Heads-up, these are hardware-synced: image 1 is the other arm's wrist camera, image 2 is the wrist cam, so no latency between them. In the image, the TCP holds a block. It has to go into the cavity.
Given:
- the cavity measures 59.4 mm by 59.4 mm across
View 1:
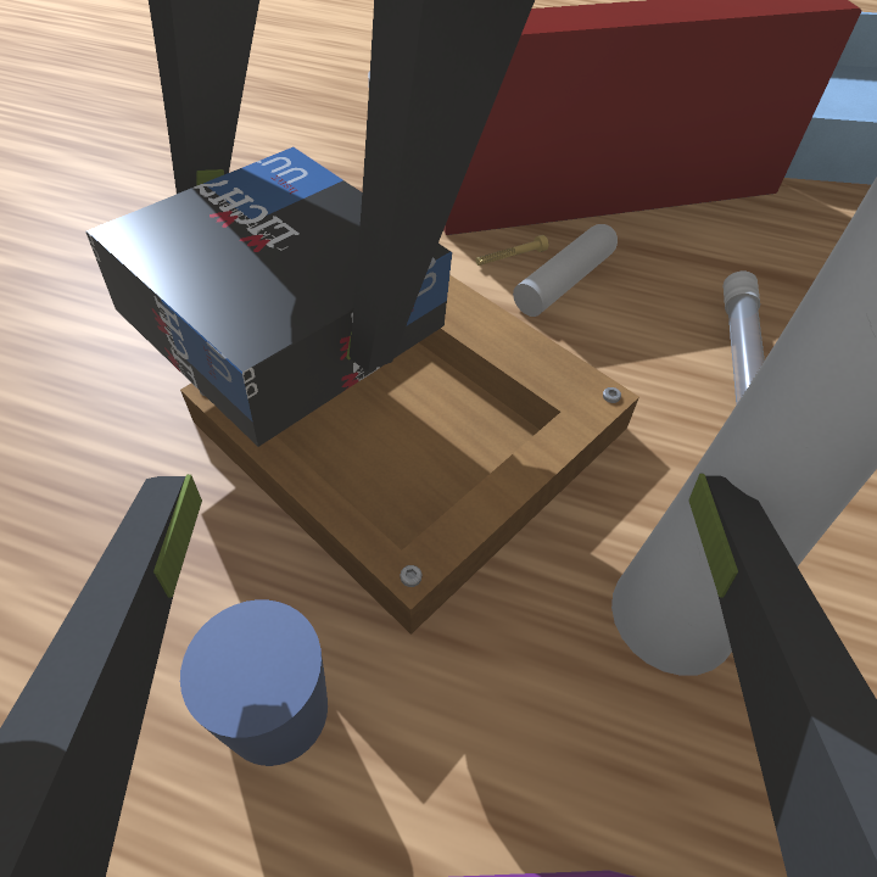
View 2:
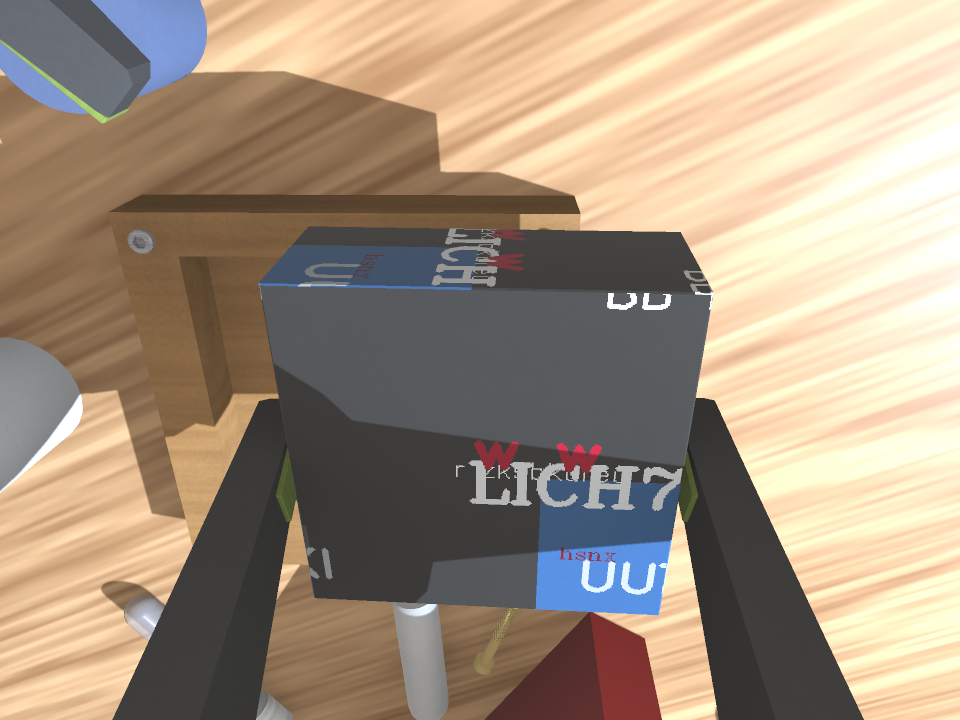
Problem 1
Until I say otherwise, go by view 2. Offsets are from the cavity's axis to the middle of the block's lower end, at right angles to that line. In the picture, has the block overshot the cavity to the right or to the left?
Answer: It has overshot to the right.
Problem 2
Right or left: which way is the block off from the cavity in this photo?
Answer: It's off to the right.
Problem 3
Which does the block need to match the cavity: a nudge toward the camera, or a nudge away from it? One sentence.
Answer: It needs a nudge away from the camera.
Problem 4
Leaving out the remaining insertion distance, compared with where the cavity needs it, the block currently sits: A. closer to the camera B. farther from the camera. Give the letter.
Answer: A
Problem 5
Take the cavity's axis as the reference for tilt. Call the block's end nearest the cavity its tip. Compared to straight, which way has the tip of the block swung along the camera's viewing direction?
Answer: Toward the camera
